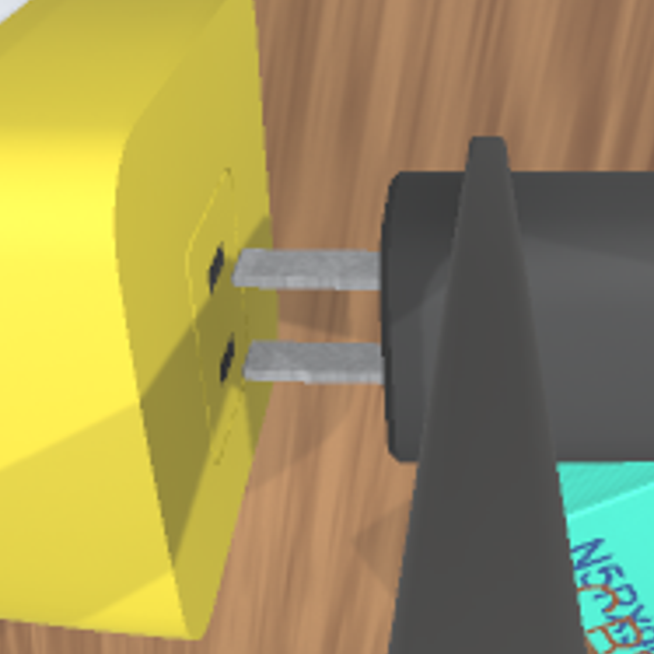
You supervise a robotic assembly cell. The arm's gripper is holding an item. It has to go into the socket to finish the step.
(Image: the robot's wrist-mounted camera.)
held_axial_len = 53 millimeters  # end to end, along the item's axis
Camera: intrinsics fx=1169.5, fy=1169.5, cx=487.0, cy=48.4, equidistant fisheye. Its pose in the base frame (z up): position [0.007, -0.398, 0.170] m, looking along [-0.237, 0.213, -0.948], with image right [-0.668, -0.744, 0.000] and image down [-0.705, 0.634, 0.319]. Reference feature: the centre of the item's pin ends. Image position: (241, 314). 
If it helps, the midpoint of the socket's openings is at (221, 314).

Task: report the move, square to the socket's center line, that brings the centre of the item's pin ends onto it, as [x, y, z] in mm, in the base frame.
[0.0, 0.0, 0.1]
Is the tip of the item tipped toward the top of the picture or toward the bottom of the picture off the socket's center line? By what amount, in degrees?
0.0 deg
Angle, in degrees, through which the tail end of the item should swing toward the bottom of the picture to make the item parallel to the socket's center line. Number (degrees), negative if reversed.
0.0
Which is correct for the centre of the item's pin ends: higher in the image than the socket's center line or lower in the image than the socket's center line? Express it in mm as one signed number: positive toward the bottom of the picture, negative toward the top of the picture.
-0.1
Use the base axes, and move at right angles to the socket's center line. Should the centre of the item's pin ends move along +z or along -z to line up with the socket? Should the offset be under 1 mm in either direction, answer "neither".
neither
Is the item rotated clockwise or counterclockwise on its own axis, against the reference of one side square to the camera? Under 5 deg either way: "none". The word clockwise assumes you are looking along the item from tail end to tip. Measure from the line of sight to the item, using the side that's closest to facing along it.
counterclockwise
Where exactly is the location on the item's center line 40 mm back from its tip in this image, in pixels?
(586, 318)
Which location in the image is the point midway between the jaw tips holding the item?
(487, 297)
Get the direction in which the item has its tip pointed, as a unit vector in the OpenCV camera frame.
[-1.00, 0.00, 0.00]
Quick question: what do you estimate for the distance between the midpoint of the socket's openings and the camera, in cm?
13.8 cm
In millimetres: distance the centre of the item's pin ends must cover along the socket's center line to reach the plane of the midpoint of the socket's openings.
2.3 mm
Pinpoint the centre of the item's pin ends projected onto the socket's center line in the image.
(241, 315)
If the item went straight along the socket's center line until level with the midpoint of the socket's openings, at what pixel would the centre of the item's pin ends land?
(221, 314)
